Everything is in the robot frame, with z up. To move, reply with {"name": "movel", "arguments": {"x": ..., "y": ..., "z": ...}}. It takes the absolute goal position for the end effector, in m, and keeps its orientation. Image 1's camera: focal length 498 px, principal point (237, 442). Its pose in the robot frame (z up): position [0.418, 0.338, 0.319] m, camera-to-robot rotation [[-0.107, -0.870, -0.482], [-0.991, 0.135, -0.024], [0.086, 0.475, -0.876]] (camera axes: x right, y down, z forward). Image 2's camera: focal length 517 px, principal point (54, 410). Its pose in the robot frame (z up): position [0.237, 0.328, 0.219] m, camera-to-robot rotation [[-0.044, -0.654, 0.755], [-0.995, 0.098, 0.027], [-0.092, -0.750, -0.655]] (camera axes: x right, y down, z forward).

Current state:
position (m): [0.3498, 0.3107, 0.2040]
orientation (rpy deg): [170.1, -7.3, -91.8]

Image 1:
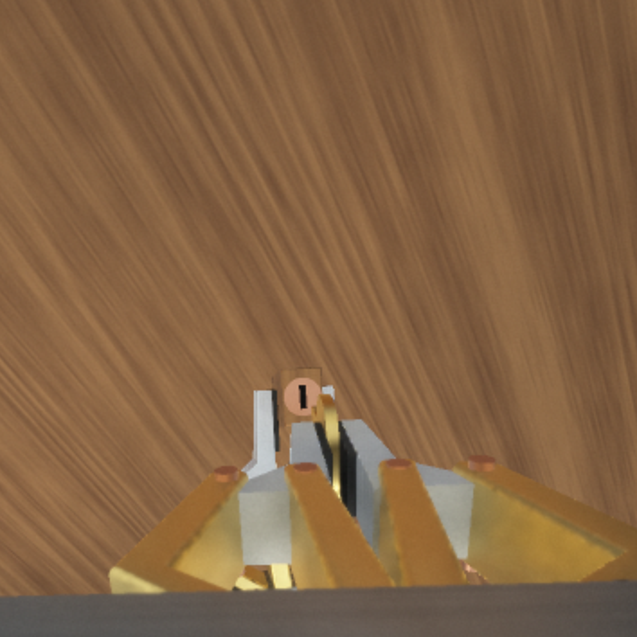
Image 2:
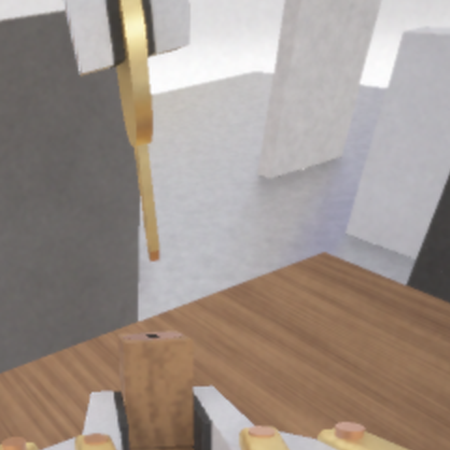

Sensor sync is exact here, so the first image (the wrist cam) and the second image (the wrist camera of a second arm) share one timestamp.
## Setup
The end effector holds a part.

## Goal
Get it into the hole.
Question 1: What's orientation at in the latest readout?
[170.1, -7.3, -91.8]
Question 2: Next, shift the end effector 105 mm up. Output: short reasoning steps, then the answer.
Now at [0.3498, 0.3107, 0.2040]
Move by [0.0000, 0.0000, 0.1050]
x: 0.3498 + 0.0000 = 0.3498
y: 0.3107 + 0.0000 = 0.3107
z: 0.2040 + 0.1050 = 0.3090
=> {"name": "movel", "arguments": {"x": 0.3498, "y": 0.3107, "z": 0.3090}}
